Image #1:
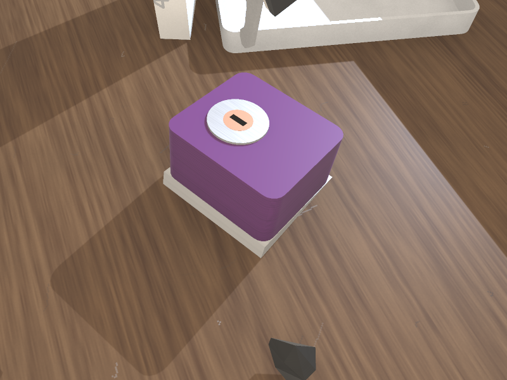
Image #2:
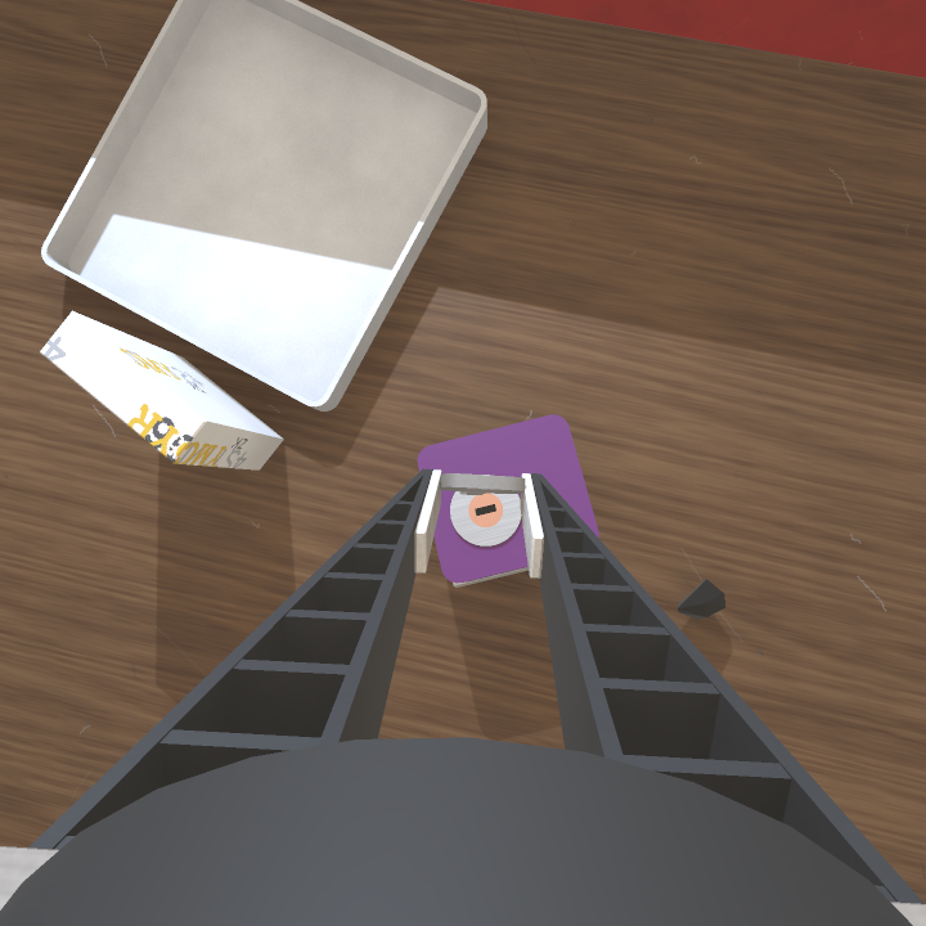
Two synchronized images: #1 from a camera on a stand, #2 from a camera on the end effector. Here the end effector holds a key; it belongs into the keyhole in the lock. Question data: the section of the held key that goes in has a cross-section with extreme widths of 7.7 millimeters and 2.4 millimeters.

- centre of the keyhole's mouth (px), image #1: [238, 120]
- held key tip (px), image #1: [245, 45]
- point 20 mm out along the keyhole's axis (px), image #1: [242, 85]
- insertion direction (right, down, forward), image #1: [-0.11, 0.61, 0.78]
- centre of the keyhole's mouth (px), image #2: [485, 510]
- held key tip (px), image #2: [468, 491]
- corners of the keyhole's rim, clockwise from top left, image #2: [474, 508], [494, 503], [496, 511], [476, 516]
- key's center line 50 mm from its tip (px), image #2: [485, 482]
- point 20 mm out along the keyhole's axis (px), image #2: [482, 504]
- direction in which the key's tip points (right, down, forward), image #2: [-0.08, 0.09, 0.99]
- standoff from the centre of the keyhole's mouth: 36.4 mm
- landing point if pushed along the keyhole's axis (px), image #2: [476, 504]
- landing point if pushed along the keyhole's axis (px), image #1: [237, 113]
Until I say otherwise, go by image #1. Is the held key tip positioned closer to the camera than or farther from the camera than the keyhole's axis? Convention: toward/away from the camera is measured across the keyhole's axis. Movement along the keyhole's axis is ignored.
farther
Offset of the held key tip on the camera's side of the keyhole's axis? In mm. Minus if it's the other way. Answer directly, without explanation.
-4.4
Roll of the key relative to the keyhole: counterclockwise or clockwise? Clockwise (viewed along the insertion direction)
clockwise
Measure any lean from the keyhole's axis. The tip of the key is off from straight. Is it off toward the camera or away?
away
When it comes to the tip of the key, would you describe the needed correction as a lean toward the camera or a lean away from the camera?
Toward
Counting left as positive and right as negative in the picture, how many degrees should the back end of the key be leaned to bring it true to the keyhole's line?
2°
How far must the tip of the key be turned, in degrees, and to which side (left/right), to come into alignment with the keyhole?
2 degrees, right
